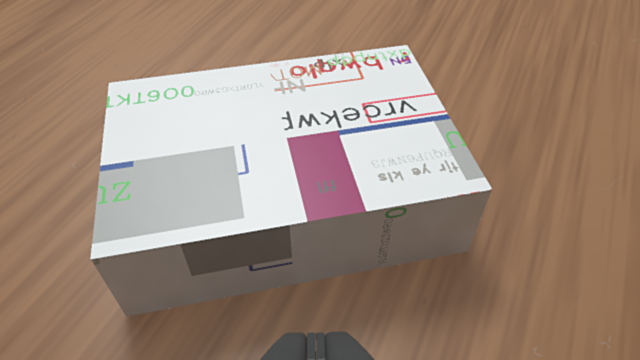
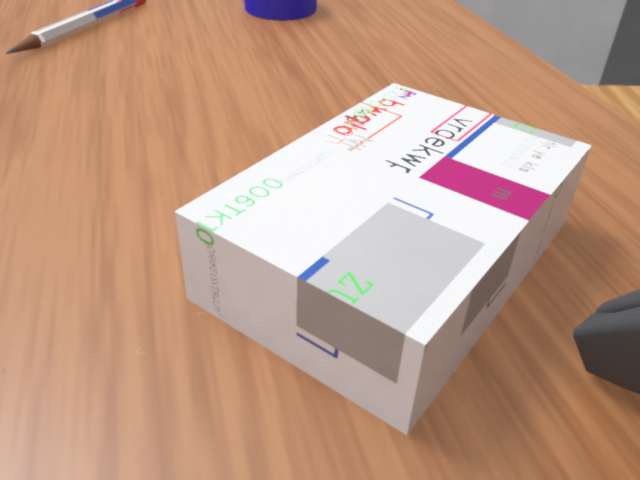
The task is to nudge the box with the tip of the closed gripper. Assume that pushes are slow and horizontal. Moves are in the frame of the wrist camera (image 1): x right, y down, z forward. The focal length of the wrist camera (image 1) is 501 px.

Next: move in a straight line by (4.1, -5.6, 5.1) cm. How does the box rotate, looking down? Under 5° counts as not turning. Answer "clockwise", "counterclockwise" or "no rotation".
counterclockwise
